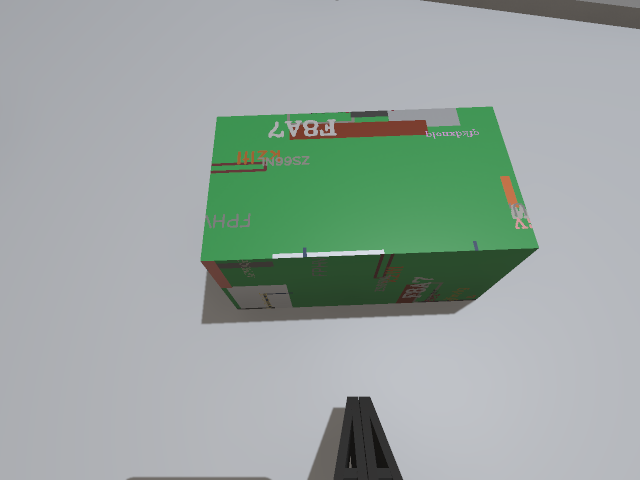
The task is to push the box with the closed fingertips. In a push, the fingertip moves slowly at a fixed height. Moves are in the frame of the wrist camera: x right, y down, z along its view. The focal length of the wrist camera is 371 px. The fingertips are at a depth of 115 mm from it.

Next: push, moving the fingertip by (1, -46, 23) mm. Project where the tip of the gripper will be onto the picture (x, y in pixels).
(354, 262)

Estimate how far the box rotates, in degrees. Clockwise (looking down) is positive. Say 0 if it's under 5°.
0
